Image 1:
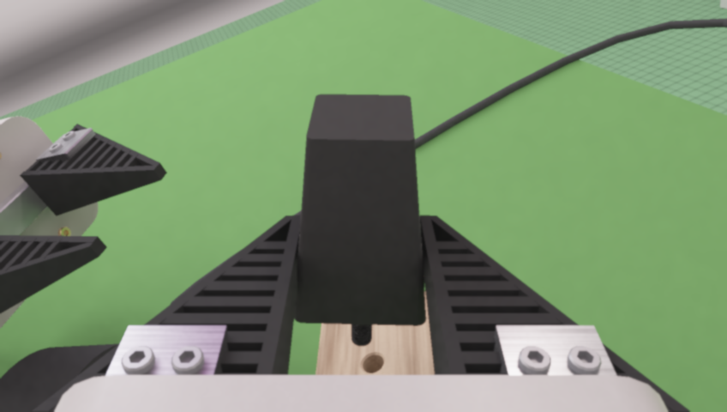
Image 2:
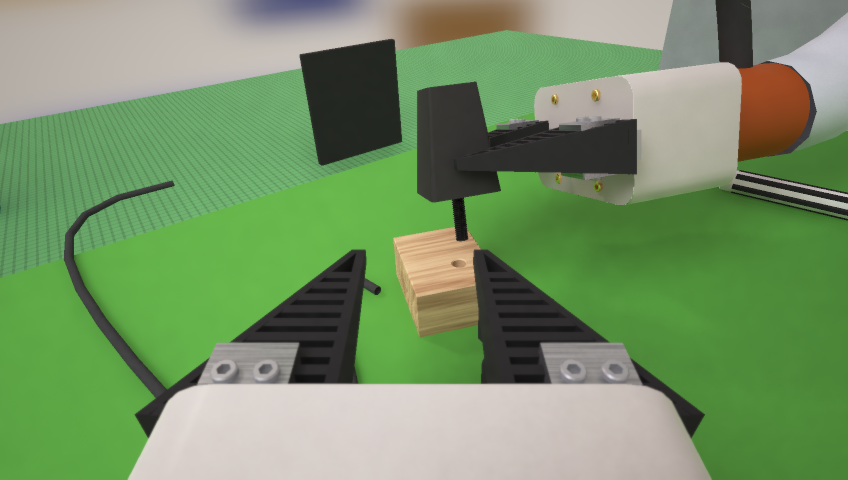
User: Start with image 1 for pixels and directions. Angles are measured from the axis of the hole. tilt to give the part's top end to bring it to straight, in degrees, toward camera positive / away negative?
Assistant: -6°
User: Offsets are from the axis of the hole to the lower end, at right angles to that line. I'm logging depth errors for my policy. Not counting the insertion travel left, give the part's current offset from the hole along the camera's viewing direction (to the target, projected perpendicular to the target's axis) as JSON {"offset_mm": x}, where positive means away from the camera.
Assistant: {"offset_mm": -1.8}
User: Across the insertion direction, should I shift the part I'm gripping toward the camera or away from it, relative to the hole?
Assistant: I should shift it away from the camera.
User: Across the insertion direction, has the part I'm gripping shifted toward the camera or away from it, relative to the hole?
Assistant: It has shifted toward the camera.
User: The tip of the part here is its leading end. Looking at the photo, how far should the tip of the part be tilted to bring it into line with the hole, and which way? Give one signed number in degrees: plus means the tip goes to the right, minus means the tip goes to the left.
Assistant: 16°
